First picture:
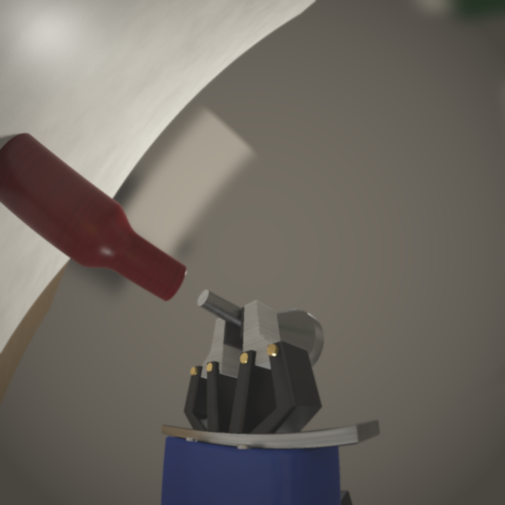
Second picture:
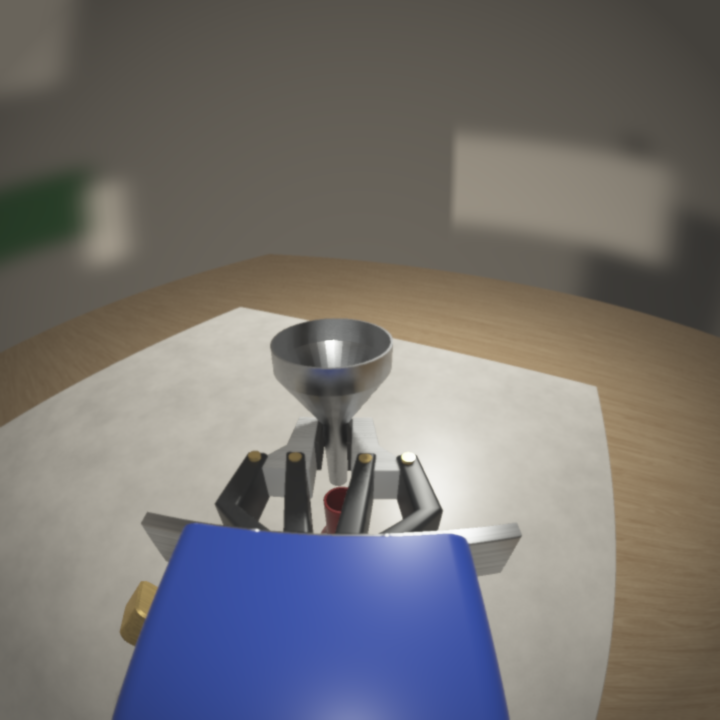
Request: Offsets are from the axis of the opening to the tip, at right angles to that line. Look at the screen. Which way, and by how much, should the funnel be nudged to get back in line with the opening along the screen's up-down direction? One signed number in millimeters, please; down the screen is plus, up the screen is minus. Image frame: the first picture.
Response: +1 mm
